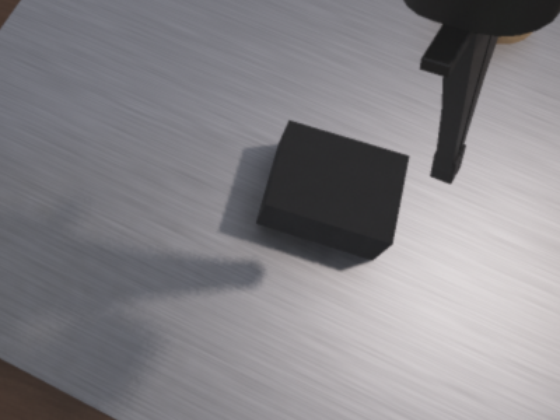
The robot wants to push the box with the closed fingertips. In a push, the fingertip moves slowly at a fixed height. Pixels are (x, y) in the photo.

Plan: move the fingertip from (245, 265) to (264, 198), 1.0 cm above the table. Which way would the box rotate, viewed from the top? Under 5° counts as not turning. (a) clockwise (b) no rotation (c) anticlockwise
a
